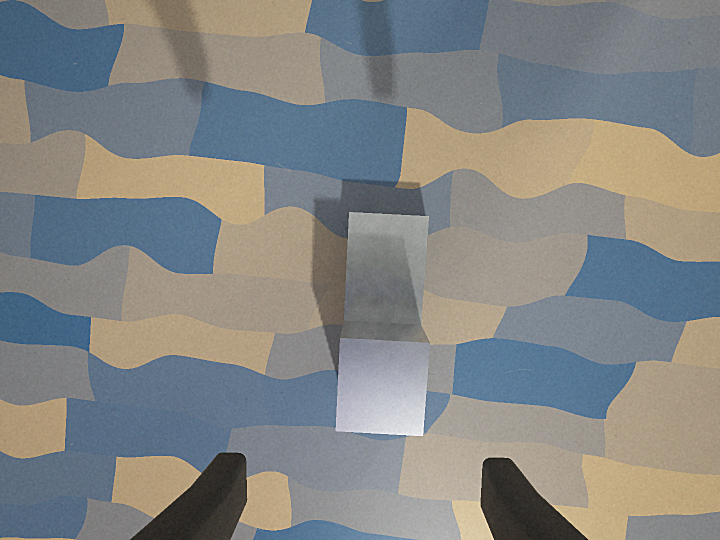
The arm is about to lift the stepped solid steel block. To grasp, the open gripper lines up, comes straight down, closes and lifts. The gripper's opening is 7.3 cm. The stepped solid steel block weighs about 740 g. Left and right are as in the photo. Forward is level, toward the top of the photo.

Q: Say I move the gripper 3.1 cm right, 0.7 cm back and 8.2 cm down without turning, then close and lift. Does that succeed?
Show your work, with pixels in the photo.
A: Open fingertips: [354, 391] and [499, 394]
Their height above the table: 1.6 cm
Way in: a finger hits the stepped solid steel block at [351, 431].
Answer: No.
